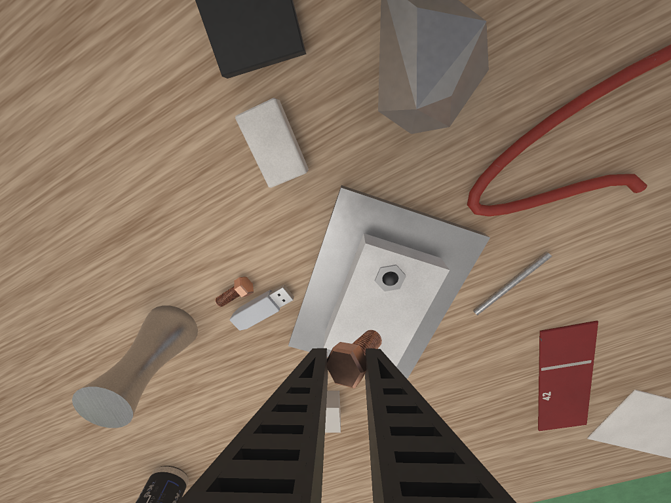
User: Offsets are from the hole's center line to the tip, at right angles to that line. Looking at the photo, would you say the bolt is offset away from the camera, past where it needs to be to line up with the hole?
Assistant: No

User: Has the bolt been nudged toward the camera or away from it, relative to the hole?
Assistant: Toward it

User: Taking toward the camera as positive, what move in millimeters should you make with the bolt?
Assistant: -7.4 mm

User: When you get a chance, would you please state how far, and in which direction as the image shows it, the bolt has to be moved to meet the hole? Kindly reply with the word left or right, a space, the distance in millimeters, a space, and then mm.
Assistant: right 14.0 mm

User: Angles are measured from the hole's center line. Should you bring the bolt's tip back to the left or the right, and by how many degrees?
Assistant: The left, 22.9°

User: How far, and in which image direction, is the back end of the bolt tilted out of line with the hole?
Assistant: 22.9° to the left

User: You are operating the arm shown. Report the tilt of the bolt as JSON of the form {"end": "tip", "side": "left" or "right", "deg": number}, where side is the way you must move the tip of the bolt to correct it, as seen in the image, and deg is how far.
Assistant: {"end": "tip", "side": "left", "deg": 22.9}

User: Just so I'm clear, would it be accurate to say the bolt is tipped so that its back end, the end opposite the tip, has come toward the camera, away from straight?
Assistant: Yes

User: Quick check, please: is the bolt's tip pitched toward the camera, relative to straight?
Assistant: No
